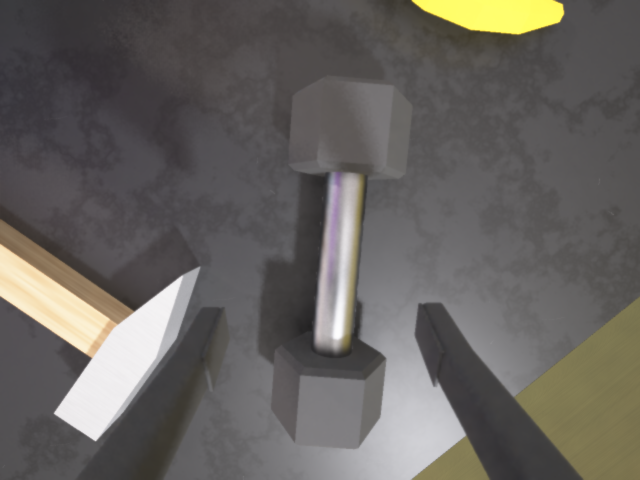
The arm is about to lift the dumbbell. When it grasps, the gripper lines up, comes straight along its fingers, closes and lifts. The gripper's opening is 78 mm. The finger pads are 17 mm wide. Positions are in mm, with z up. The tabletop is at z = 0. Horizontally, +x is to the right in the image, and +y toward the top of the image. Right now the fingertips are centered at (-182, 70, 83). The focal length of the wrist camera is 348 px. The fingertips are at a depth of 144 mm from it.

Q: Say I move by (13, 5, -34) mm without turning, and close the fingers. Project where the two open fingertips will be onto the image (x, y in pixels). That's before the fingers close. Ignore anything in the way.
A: (270, 291) and (424, 288)

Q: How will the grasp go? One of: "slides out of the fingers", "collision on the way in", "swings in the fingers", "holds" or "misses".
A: misses

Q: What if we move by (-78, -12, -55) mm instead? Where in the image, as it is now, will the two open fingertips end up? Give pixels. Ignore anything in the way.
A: (116, 311) and (253, 308)

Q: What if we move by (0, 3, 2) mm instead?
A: (225, 317) and (417, 313)

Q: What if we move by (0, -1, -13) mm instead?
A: (235, 315) and (408, 312)

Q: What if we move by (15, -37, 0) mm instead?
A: (264, 408) and (448, 404)

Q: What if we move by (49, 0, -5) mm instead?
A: (345, 319) and (528, 315)

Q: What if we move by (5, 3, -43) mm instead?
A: (258, 290) and (403, 287)
